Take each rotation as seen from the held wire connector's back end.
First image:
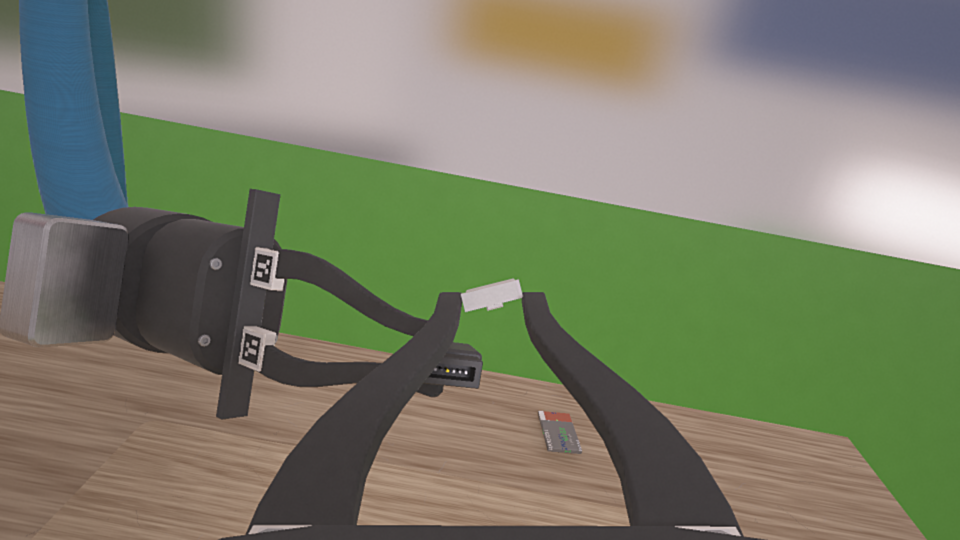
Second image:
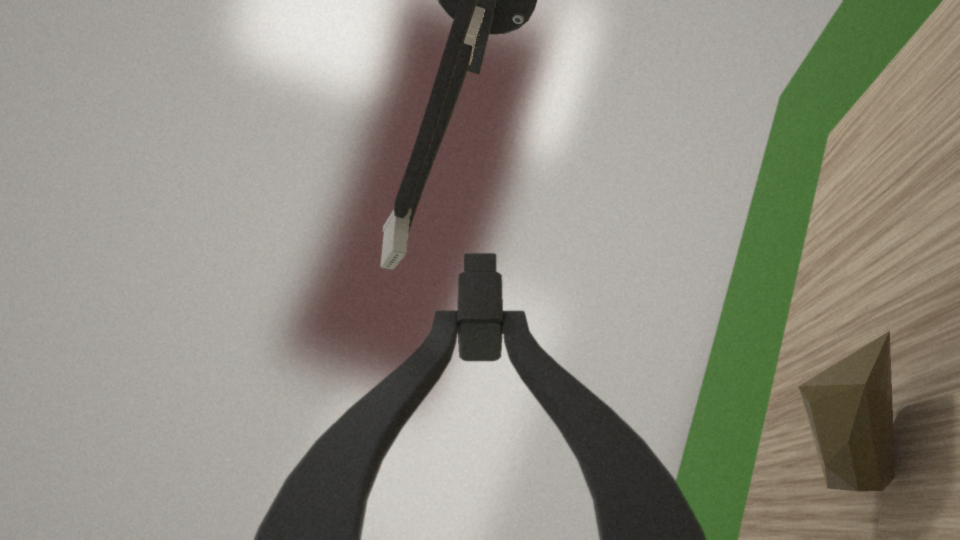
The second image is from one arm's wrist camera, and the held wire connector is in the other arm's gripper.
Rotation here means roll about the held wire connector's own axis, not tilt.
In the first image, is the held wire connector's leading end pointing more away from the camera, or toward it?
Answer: away
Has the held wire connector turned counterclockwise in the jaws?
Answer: yes
